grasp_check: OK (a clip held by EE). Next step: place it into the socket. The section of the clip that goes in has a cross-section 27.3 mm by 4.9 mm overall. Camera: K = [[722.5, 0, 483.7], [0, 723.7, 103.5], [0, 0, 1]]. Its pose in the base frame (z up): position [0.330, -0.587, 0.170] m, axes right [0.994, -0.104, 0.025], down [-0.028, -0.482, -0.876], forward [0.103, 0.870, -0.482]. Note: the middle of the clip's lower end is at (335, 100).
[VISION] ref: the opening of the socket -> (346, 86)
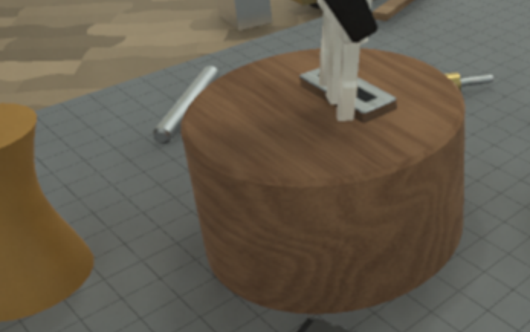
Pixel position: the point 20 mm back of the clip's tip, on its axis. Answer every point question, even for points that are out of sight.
(339, 45)

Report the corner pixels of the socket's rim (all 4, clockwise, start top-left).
(316, 75), (329, 70), (378, 97), (365, 102)

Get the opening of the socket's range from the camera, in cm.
25.2 cm

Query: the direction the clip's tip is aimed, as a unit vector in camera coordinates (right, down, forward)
[-0.16, 0.86, 0.48]

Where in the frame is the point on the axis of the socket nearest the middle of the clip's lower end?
(346, 82)

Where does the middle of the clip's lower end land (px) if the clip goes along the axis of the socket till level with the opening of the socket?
(336, 104)

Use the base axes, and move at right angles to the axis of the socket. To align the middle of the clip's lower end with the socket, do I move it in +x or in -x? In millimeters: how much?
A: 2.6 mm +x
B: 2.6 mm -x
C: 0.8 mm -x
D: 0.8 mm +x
A

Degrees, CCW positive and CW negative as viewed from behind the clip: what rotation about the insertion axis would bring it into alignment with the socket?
21°

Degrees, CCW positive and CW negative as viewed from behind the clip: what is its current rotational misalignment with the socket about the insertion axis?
-21°

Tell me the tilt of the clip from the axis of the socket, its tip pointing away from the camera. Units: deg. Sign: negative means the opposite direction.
+2

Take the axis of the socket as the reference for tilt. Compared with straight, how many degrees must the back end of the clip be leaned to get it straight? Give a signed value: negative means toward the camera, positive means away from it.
+2°

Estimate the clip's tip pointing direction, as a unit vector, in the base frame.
[-0.14, 0.02, -0.99]

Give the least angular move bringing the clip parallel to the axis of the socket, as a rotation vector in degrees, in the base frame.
[-1, -8, 0]

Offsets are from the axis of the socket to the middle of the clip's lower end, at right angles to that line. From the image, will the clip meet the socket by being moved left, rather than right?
No

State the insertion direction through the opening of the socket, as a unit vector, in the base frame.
[0.00, 0.00, -1.00]

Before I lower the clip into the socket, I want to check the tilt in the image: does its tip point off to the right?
No

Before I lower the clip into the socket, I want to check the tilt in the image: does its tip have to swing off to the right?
Yes

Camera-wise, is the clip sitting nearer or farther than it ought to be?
nearer

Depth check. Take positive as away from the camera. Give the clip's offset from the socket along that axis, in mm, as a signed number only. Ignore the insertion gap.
-12.3
